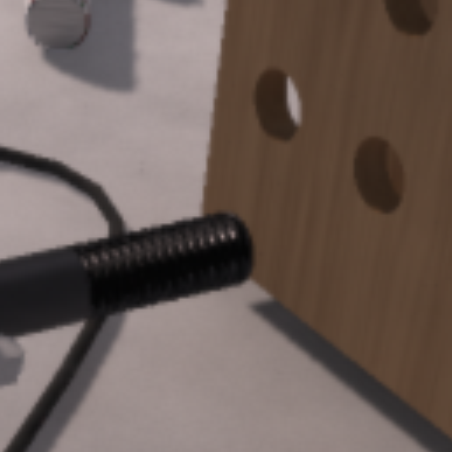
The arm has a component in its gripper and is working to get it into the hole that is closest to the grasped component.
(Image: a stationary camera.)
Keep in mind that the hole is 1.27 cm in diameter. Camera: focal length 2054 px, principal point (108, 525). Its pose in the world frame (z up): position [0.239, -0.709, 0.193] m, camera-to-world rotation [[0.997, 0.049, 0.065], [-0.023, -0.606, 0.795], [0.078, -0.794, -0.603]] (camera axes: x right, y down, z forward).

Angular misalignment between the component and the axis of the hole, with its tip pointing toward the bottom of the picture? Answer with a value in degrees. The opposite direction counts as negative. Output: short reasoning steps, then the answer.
Tip at (234, 247)
30 mm back along its center line: (67, 285)
If it were straight, that would be at (72, 290)
The difference has a component of 5.9 px toward the top of the picture
At about 6.75 px/mm, that's 5.9 / 6.75 = 0.9 mm
Its rear end leans asin(0.9 / 30) = 2° that way, so its tip points toward the bottom of the picture
=> 2
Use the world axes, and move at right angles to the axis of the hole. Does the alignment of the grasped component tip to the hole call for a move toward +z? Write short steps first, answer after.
Move toward the bottom of the picture ≈ -5.3 mm, along [0.30, -0.49, -0.82]
Move away from the viewer ≈ -2.3 mm, along [-0.43, 0.70, -0.58]
z: -5.3 × -0.82 + -2.3 × -0.58 = 5.7 mm
=> Yes
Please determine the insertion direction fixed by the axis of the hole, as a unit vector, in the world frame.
[0.85, 0.53, 0.00]
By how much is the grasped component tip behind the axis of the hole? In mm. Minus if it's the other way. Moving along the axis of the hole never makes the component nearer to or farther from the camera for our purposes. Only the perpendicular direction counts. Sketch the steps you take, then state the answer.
Tip at (234, 247), hole at (378, 175)
Gap along the axis ≈ 28.8 mm
Pushed straight in, it lands at (377, 209)
Its miss has a component of 8.9 px away from the viewer
Scale that way ≈ 3.85 px/mm
Offset = 8.9 / 3.85 = 2.3 mm
=> 2.3
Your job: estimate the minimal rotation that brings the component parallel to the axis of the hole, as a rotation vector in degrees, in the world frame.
[0, 0, 3]
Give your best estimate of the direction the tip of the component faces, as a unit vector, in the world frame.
[0.87, 0.49, 0.00]
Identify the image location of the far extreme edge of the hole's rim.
(355, 181)
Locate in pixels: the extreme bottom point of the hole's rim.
(388, 214)
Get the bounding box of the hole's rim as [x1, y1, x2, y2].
[353, 136, 404, 214]
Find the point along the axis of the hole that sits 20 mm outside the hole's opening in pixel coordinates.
(280, 200)
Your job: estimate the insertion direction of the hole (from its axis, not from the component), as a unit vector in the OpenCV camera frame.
[0.84, -0.28, 0.47]
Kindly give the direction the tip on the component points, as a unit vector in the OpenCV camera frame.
[0.86, -0.25, 0.45]
